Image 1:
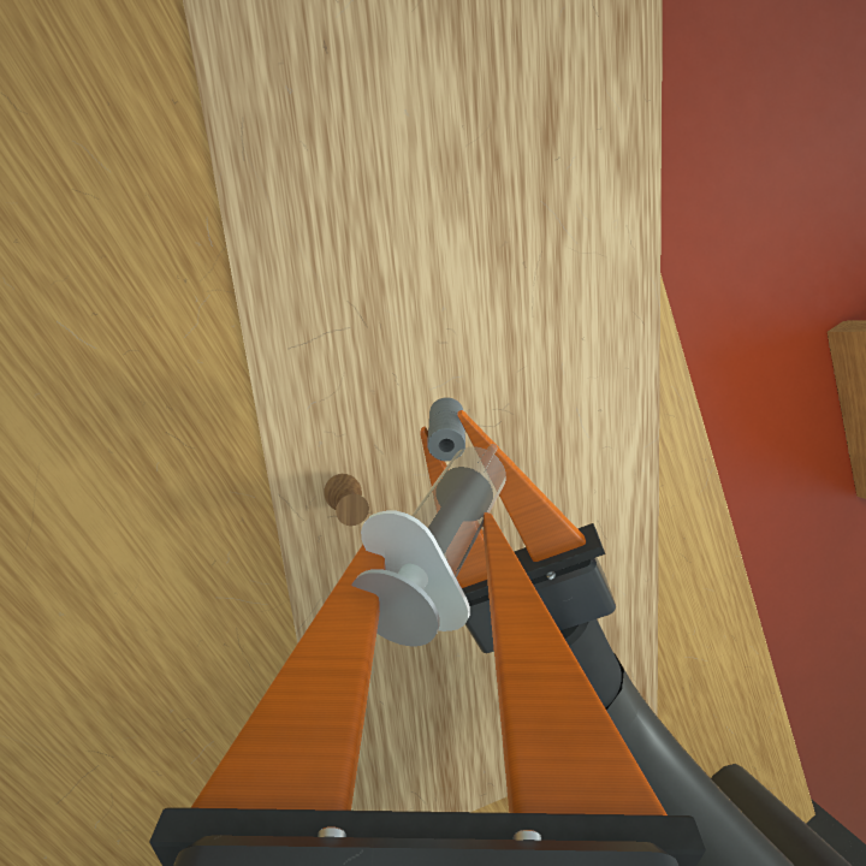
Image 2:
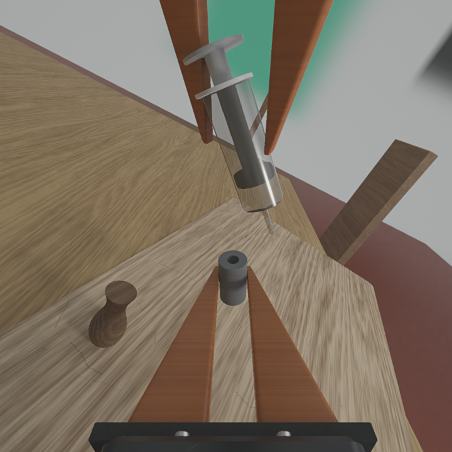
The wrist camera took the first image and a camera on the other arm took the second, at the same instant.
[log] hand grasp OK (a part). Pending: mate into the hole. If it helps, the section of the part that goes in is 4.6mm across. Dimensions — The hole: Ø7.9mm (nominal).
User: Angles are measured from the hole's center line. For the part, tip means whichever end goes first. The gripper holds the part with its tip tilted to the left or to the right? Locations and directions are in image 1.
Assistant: The tip is tilted to the right.
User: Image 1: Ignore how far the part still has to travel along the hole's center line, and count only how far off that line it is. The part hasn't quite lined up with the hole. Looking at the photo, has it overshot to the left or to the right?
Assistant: It has overshot to the right.
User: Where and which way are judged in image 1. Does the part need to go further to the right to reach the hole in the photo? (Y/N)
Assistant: N
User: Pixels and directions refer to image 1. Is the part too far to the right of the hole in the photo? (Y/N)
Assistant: Y
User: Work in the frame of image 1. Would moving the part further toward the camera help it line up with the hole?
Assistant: No
